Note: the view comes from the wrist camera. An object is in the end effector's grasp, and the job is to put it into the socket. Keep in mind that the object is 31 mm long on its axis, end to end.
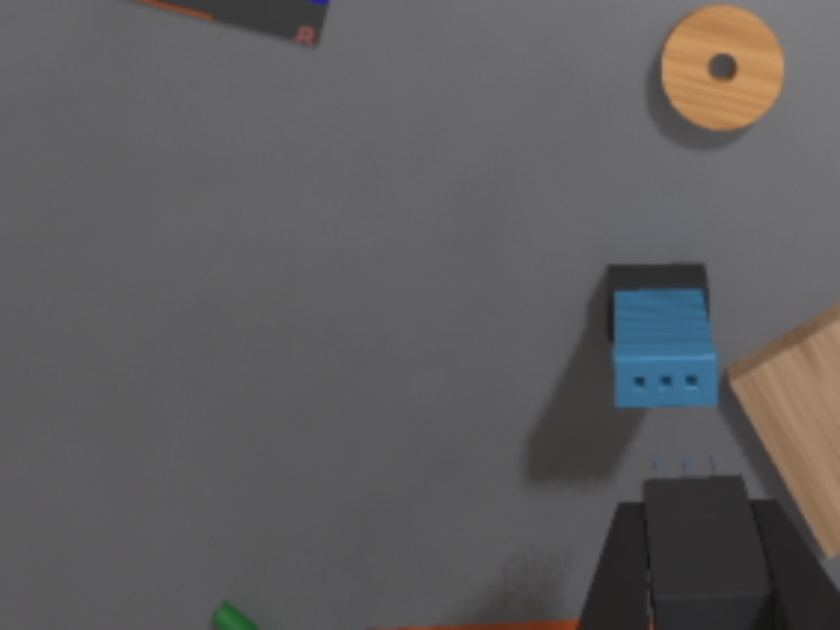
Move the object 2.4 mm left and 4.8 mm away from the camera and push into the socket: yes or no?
No. That move goes the wrong way. Swing the object's tail end 2° left, pivoting on its tip. Move the object 2.4 mm left and 4.8 mm toward the camera. Then push it straight in.
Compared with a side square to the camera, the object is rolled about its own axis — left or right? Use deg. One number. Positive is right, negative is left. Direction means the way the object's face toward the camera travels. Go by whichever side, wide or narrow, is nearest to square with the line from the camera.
9
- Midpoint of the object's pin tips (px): [686, 457]
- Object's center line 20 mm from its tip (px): [702, 551]
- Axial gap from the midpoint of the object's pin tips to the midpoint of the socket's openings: 13.7 mm
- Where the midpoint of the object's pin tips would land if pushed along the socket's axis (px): [680, 406]
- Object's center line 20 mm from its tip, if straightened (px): [698, 556]
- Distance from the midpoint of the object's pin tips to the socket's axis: 5.3 mm
